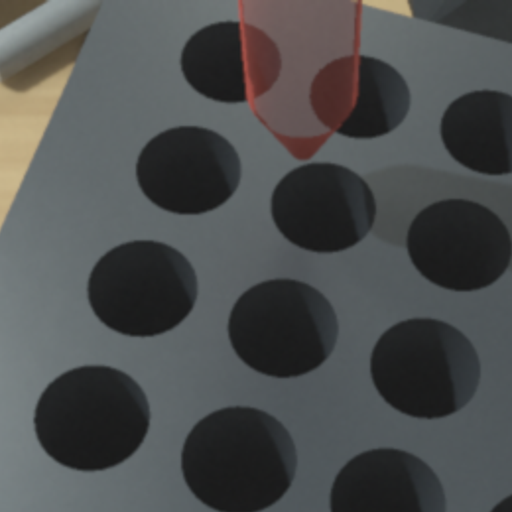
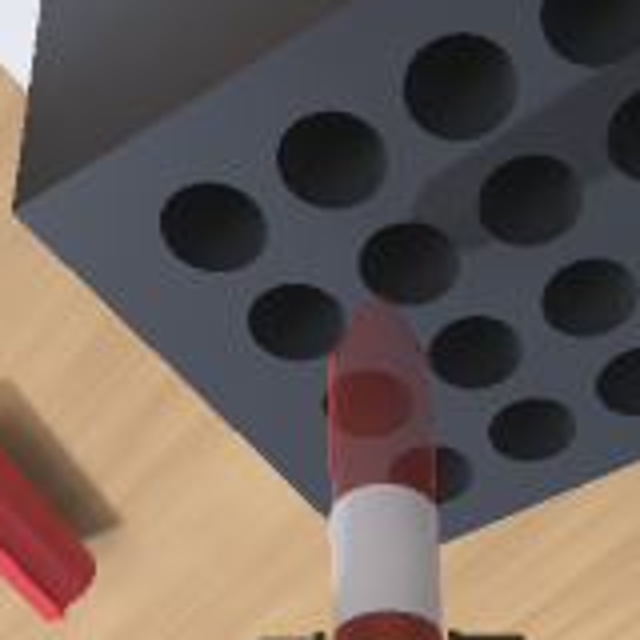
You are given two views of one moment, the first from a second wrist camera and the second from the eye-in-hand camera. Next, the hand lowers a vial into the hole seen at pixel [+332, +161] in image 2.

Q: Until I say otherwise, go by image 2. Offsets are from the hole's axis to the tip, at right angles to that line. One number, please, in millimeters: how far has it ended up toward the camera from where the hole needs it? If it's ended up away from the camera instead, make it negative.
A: -11.9 mm
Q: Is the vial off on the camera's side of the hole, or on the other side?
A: the other side
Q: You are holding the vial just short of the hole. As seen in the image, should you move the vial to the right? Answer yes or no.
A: No
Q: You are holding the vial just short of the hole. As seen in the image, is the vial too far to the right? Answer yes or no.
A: Yes
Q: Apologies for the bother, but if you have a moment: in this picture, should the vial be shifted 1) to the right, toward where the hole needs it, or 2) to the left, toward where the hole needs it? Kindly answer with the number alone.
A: 2
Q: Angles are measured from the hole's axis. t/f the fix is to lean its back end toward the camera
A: true
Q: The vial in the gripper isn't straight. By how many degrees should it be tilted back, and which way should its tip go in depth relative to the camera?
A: 3°, tip away from the camera
